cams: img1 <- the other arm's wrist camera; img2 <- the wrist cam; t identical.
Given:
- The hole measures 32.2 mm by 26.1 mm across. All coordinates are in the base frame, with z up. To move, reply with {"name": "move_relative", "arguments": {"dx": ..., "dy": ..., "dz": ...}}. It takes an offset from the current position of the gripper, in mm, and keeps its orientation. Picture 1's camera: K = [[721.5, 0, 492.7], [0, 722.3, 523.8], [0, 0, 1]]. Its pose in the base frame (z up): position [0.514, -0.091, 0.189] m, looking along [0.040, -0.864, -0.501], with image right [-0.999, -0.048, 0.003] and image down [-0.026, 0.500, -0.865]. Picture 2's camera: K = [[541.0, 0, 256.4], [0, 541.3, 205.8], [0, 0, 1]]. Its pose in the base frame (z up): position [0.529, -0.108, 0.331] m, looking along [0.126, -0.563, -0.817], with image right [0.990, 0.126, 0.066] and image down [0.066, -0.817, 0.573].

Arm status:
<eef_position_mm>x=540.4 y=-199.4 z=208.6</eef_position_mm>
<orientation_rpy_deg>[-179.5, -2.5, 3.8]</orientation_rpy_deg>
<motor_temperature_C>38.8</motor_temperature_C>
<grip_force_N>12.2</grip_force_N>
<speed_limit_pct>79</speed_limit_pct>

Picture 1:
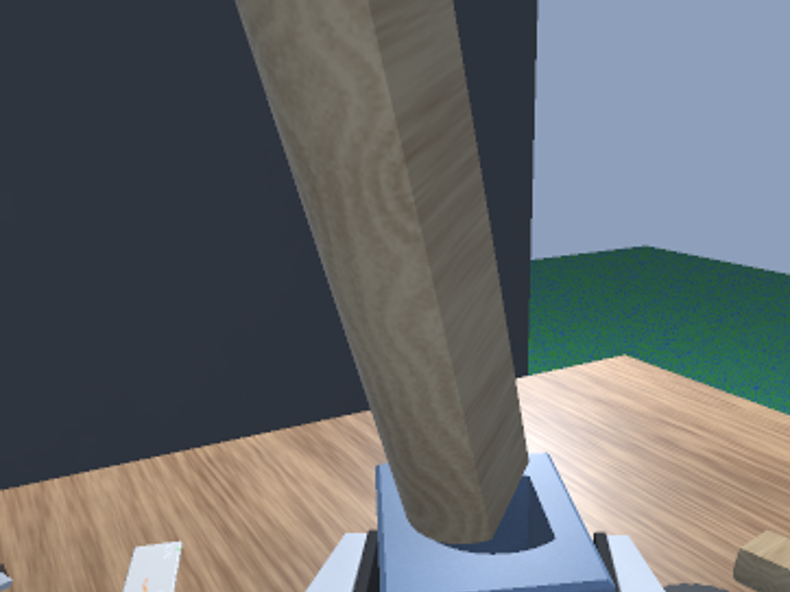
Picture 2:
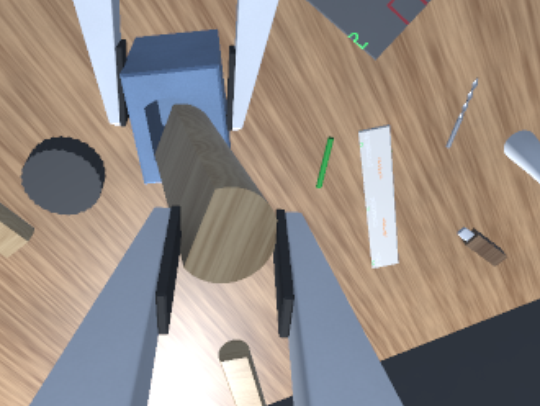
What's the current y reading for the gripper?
-199.4

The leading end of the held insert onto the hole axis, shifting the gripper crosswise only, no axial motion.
{"name": "move_relative", "arguments": {"dx": -3.9, "dy": -0.4, "dz": 0.0}}

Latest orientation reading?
[-179.5, -2.5, 3.8]
